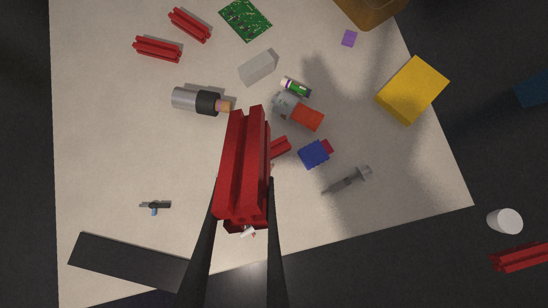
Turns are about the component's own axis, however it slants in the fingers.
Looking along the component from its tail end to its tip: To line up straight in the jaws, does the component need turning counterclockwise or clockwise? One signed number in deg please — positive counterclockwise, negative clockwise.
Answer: -15
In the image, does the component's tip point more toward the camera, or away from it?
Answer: Away
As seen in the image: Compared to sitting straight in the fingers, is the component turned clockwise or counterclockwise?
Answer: Counterclockwise
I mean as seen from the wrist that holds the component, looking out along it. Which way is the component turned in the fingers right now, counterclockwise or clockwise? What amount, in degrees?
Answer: Counterclockwise, 15°
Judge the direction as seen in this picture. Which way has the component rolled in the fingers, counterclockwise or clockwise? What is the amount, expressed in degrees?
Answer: Counterclockwise, 15°
